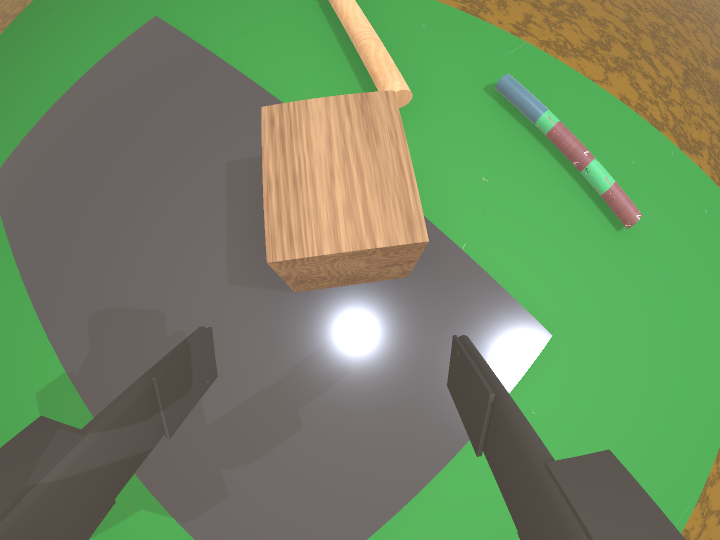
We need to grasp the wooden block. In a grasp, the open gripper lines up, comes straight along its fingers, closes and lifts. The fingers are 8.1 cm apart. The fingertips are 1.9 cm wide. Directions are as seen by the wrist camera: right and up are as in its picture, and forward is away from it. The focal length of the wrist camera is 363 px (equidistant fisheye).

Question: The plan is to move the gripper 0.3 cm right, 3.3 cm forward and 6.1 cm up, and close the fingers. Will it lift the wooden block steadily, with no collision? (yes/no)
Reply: yes

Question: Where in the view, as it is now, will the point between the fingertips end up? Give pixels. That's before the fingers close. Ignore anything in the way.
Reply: (342, 195)
